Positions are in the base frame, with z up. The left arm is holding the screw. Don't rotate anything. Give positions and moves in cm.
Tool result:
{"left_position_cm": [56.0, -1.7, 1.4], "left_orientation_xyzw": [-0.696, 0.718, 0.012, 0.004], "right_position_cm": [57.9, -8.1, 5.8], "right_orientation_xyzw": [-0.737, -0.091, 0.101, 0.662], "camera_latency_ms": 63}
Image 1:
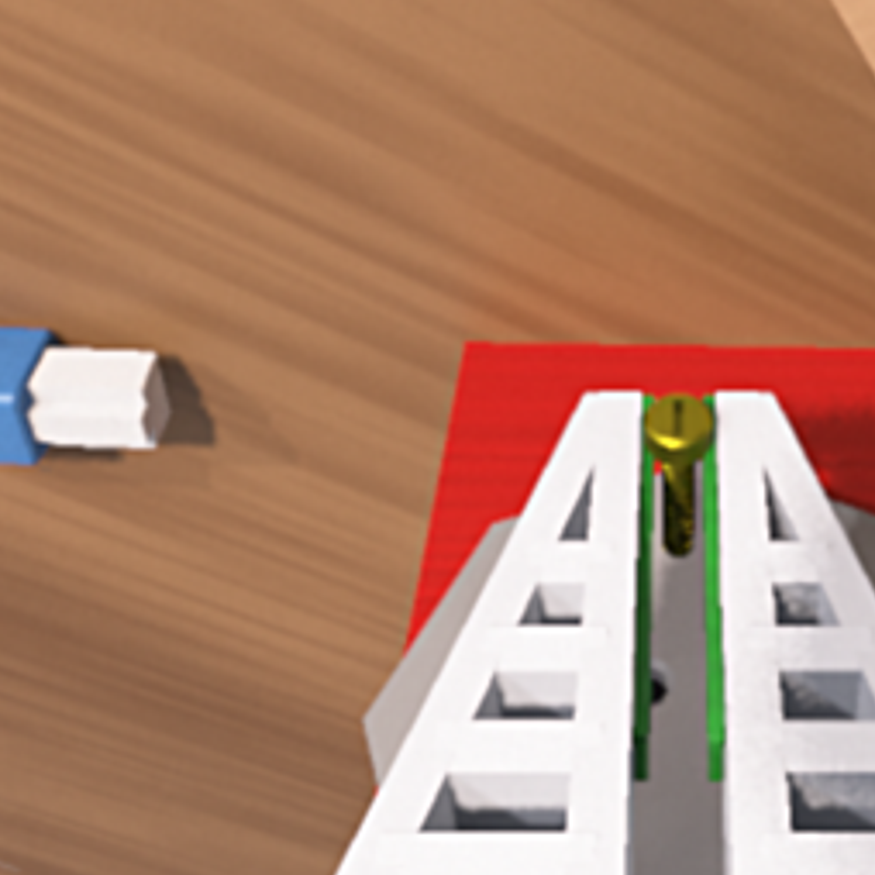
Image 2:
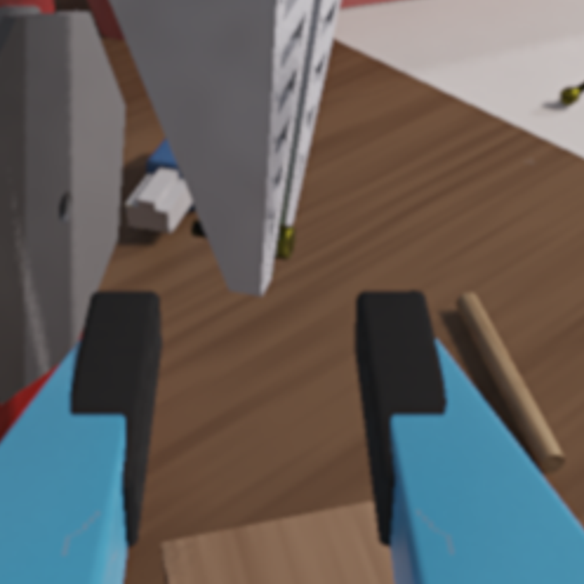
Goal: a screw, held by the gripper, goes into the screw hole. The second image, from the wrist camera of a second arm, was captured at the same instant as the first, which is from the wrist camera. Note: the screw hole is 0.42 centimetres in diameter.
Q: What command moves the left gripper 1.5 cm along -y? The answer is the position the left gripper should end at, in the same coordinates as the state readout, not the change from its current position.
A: [56.0, -3.2, 1.4]
